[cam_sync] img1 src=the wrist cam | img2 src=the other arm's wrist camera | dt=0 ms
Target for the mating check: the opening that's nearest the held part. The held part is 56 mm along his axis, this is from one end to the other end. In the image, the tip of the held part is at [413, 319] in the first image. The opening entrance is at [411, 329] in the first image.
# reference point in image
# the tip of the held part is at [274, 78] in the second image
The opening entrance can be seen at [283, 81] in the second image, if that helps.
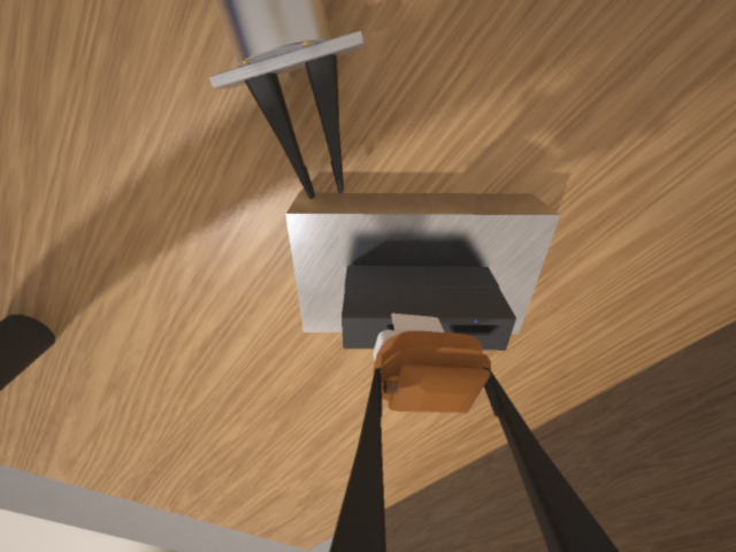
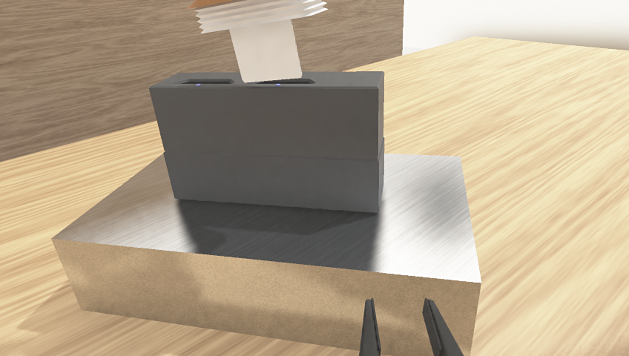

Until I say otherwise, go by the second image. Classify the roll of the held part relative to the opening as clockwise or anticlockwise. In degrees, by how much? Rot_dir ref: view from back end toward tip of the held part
11.8 degrees clockwise
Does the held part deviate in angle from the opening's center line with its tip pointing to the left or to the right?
right
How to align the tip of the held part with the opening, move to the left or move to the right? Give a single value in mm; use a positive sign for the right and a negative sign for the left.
3.4
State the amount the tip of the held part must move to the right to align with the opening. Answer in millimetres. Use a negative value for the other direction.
3.4
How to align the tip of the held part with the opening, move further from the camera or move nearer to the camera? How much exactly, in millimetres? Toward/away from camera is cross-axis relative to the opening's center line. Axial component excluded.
11.5 mm further
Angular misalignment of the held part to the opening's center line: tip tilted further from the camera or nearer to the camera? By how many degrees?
2.4 degrees nearer
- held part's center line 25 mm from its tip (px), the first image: [424, 350]
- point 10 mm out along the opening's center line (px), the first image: [413, 341]
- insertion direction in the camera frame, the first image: [0.01, -0.54, 0.84]
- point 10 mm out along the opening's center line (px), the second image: [280, 58]
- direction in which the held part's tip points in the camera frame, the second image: [0.18, 0.89, 0.42]
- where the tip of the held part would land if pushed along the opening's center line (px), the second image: [276, 88]
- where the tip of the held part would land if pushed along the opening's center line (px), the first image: [412, 314]
